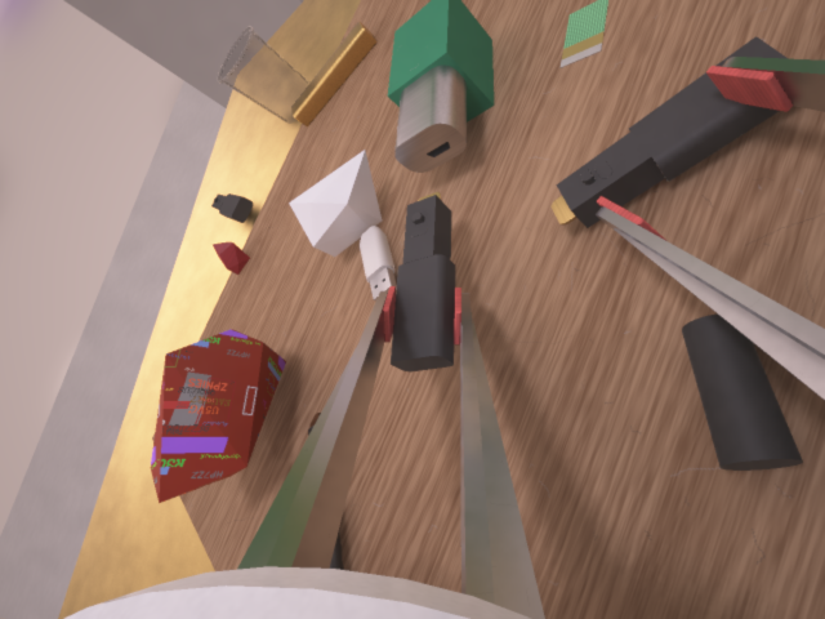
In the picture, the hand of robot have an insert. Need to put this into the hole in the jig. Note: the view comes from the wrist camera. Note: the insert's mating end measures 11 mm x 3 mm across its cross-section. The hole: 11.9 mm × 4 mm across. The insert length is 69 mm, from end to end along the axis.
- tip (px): (430, 196)
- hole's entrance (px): (439, 150)
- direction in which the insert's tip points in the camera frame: [0.07, -0.89, 0.45]
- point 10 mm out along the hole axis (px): (438, 168)
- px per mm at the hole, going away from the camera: 1.7
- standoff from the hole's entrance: 27.2 mm
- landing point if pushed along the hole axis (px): (432, 145)
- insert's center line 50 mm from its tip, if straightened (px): (424, 311)

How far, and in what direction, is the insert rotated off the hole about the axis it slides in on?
8 degrees clockwise

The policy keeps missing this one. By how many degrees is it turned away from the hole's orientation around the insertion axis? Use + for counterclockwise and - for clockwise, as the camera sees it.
-8°

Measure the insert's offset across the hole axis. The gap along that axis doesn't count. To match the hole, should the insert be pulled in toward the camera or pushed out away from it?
Pushed out

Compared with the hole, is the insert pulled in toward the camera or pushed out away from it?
Pulled in
